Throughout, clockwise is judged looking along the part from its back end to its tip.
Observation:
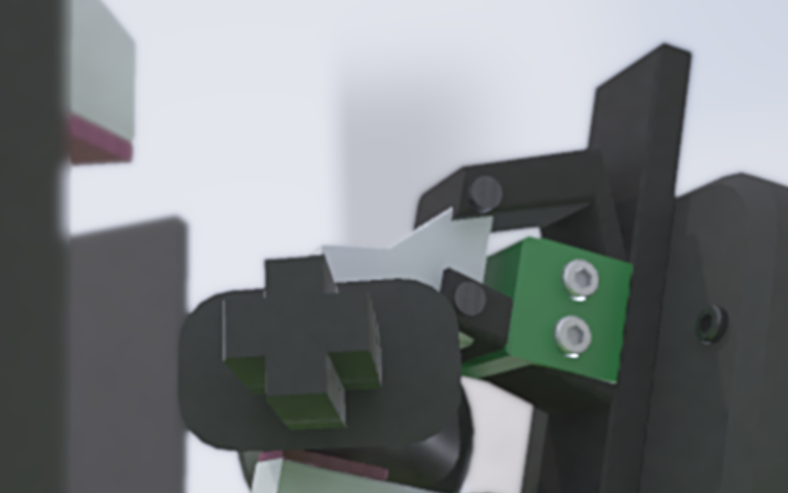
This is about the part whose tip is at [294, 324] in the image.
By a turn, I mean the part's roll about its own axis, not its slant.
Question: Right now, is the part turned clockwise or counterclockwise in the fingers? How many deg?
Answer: 12° clockwise

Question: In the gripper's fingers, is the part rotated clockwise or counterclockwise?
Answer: clockwise

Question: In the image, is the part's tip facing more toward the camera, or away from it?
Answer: toward
